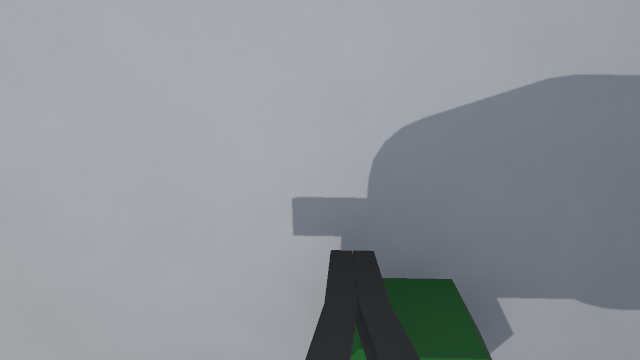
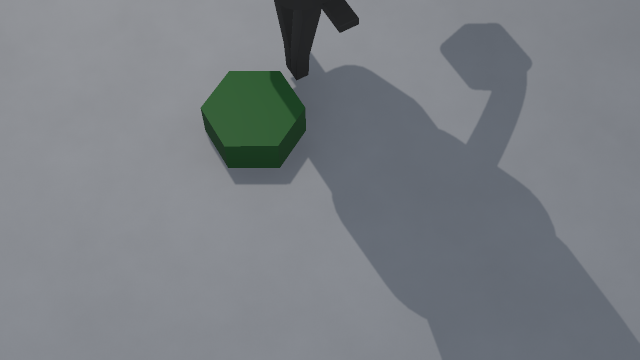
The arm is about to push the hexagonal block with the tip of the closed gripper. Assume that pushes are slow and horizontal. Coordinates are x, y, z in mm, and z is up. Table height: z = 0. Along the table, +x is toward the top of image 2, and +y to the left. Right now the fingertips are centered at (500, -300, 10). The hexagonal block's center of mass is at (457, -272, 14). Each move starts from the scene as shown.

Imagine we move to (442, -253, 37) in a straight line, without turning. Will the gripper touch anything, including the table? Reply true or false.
true

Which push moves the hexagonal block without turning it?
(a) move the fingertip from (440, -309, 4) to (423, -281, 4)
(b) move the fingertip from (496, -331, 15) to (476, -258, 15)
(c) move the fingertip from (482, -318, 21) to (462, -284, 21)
(c)

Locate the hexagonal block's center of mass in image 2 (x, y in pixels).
(254, 119)
